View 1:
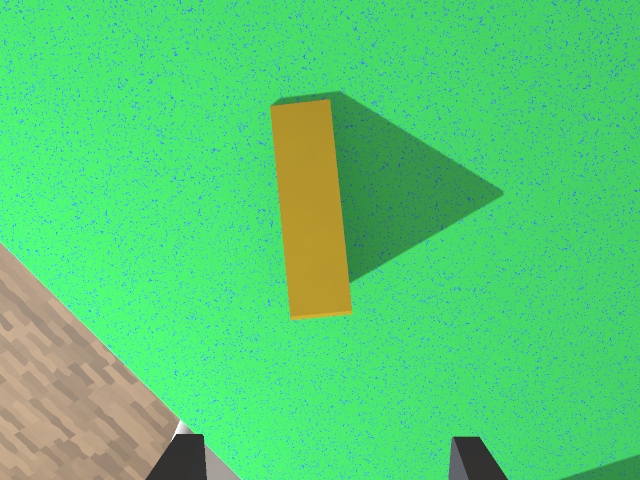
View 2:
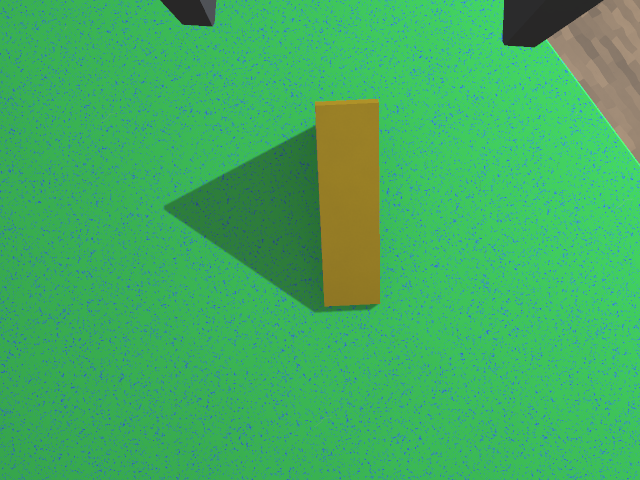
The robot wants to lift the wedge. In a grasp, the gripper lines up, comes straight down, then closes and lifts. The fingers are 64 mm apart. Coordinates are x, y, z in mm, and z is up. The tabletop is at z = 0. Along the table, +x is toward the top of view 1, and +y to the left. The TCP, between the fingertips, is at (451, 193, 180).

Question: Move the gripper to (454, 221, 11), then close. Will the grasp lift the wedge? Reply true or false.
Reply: false

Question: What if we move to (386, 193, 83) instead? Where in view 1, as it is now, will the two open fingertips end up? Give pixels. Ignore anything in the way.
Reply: (257, 439) and (396, 440)

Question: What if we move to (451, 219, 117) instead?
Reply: (170, 344) and (343, 345)

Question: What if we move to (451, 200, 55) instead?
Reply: (245, 284) and (380, 284)
